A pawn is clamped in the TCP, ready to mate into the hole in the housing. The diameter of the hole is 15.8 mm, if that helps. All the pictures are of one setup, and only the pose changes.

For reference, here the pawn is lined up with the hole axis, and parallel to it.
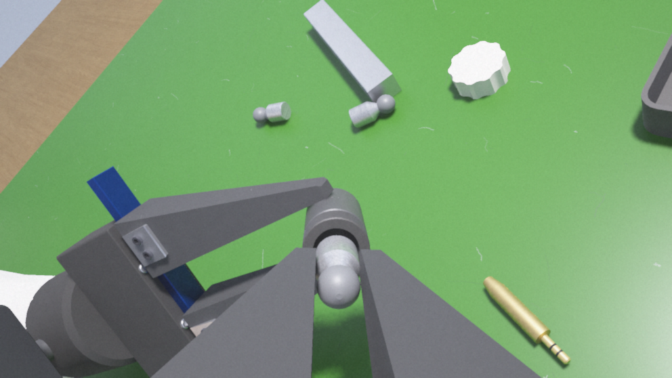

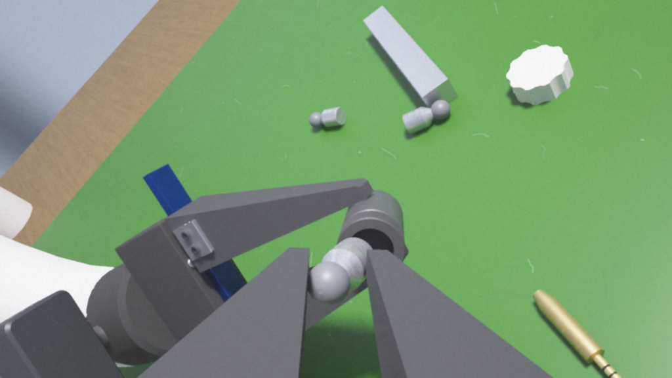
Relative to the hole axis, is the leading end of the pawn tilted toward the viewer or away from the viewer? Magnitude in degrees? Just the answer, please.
0°

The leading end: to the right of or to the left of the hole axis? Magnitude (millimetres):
Left, 4.6 mm
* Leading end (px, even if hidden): [355, 257]
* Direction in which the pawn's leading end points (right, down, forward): [0.35, -0.18, 0.92]

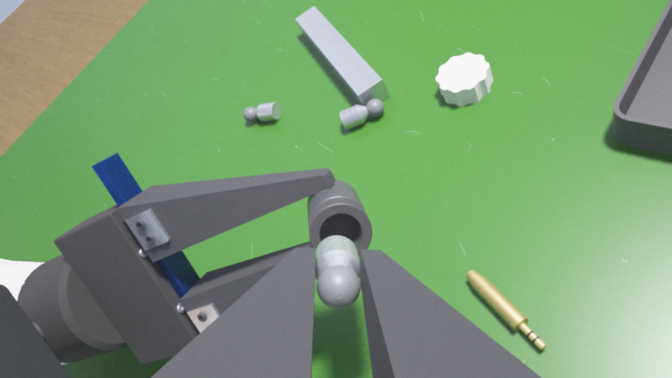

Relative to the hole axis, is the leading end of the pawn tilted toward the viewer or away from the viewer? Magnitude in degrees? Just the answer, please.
0°

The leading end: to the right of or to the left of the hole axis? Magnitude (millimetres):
Left, 3.2 mm
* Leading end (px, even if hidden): [336, 254]
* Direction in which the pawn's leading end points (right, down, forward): [-0.02, -0.25, 0.97]
